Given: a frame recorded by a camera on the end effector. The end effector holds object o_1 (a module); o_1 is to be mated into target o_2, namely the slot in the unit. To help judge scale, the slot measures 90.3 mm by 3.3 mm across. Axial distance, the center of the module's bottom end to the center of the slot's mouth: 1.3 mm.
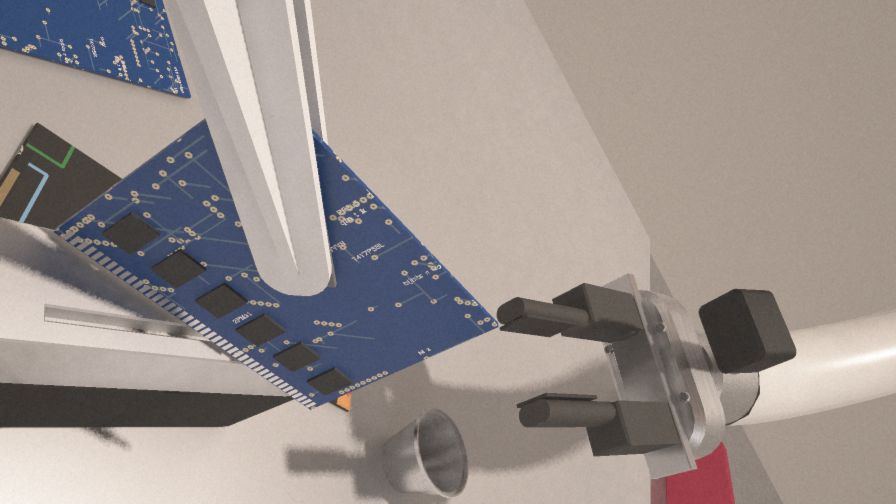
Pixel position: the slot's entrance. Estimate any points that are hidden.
[211, 335]
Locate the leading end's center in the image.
[199, 331]
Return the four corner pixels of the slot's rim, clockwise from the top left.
[49, 306], [320, 345], [321, 354], [49, 319]
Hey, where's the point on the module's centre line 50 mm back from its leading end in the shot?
[337, 255]
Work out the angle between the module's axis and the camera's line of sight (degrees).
46.1°
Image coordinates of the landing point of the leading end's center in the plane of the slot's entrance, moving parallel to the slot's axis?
[196, 332]
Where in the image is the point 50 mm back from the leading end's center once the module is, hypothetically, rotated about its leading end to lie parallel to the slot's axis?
[335, 261]
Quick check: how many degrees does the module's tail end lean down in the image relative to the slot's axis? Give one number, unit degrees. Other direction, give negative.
-1.3
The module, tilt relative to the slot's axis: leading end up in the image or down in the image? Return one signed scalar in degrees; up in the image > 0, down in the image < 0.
-1.3
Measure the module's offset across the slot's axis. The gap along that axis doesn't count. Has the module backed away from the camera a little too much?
No
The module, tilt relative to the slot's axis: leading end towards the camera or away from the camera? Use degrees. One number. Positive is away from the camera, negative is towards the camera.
-2.7
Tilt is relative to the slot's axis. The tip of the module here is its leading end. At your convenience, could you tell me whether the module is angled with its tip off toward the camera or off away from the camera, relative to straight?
Toward
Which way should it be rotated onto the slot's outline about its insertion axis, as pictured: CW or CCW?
CCW
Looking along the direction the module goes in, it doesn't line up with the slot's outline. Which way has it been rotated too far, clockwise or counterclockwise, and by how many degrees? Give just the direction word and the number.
clockwise 27.4
